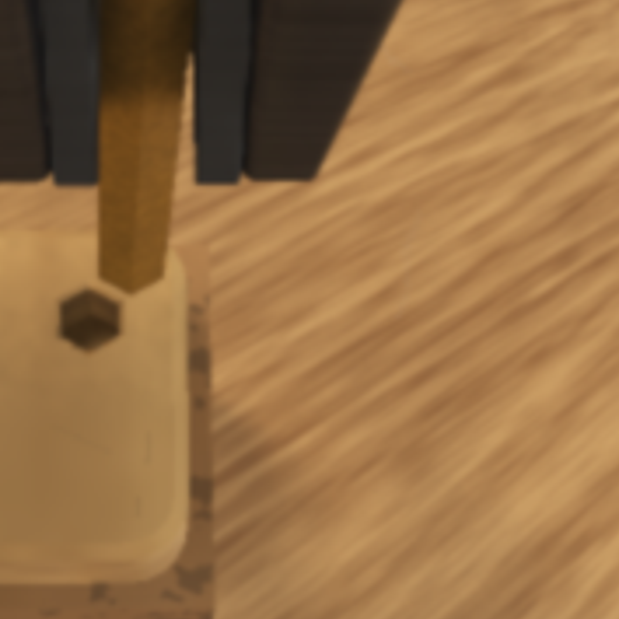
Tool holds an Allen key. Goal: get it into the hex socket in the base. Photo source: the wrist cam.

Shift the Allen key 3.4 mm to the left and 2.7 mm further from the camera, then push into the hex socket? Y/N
Yes. It's already straight, so go ahead.
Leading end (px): (130, 262)
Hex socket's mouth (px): (88, 317)
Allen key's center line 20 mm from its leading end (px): (137, 141)
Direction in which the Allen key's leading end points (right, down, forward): [-0.06, 0.16, 0.99]
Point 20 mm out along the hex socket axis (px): (78, 215)
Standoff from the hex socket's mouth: 17.6 mm
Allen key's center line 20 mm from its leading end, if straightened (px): (127, 132)
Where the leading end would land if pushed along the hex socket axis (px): (133, 347)
